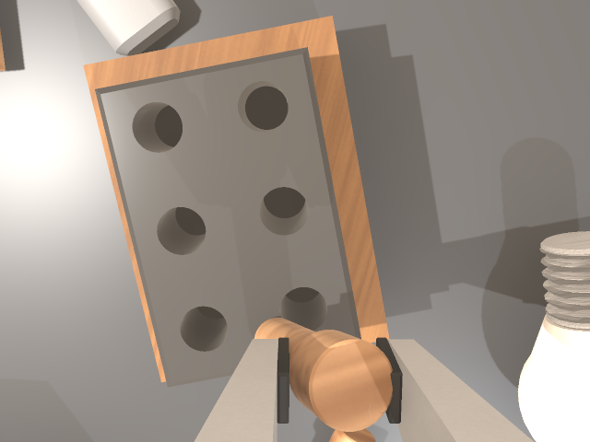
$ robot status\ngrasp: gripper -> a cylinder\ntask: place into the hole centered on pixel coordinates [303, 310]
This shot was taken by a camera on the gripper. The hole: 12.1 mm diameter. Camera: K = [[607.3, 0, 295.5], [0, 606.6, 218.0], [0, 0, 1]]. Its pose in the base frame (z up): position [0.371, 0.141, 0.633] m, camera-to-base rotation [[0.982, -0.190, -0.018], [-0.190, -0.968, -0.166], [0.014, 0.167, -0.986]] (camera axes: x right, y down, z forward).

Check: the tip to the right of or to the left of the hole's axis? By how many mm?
6.9 mm left
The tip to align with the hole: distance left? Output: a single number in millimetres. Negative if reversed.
-6.9
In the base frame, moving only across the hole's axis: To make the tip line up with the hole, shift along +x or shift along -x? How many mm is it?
8.1 mm +x
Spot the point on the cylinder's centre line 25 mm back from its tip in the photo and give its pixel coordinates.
(306, 358)
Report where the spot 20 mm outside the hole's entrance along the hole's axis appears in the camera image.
(306, 338)
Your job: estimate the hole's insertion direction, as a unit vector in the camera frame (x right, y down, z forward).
[-0.01, -0.17, 0.99]
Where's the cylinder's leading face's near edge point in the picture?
(275, 317)
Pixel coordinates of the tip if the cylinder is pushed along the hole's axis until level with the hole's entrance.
(276, 337)
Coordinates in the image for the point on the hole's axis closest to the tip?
(303, 312)
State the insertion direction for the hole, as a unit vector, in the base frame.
[0.00, 0.00, -1.00]
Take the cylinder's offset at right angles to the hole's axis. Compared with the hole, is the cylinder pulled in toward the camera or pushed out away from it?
Pushed out
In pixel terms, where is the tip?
(276, 340)
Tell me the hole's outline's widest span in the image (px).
48
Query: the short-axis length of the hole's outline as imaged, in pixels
45
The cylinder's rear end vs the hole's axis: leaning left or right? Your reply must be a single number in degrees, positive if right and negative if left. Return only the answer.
+16
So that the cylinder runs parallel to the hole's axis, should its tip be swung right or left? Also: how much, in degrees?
16° right
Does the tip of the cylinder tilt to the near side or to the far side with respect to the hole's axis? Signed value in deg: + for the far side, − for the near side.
+12
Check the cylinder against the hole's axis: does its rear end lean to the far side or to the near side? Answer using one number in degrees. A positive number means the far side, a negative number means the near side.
-12
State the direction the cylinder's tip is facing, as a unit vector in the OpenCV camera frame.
[-0.28, 0.05, 0.96]
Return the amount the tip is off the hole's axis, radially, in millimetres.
10.1
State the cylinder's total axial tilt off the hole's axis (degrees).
20
